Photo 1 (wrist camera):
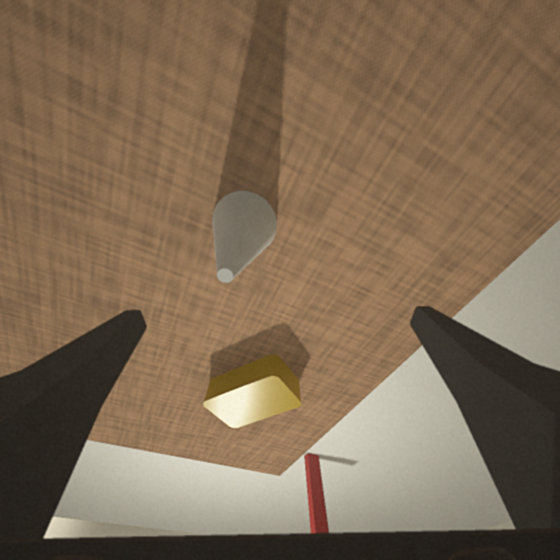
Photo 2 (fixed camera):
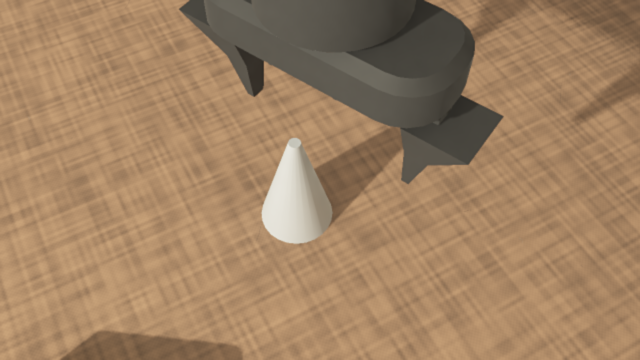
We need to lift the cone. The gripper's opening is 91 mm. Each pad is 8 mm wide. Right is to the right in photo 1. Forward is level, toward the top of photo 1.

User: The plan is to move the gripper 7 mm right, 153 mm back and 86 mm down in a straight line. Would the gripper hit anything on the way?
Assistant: Yes.
